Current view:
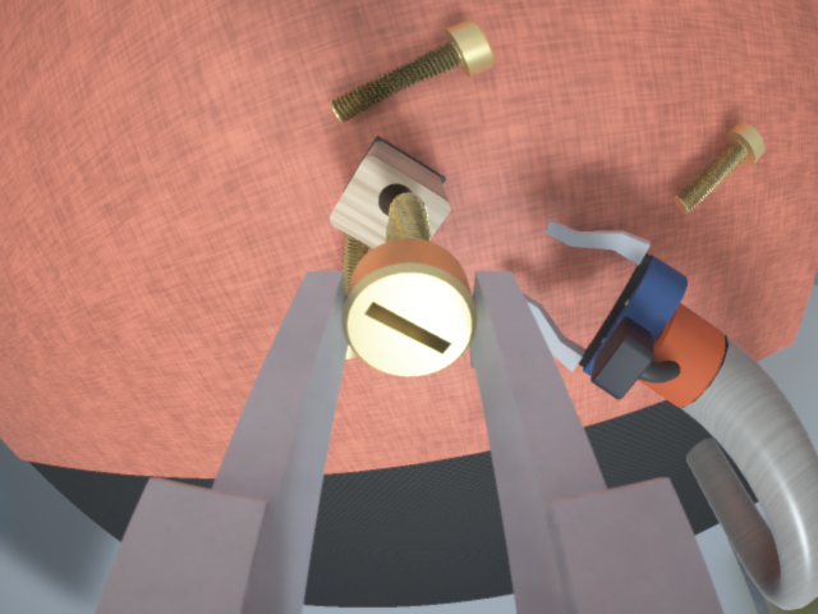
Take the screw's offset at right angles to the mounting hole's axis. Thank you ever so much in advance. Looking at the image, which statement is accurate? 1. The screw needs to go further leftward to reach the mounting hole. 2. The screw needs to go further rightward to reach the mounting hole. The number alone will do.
1
